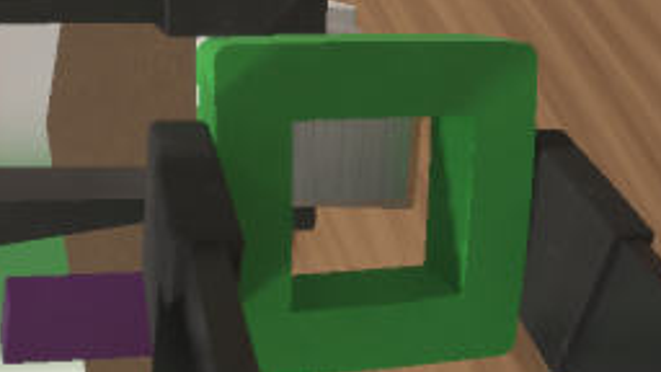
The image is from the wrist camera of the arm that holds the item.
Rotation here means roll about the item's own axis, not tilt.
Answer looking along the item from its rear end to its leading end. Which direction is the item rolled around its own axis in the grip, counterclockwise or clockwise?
counterclockwise
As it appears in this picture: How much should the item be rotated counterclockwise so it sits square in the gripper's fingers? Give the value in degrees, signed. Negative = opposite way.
-3
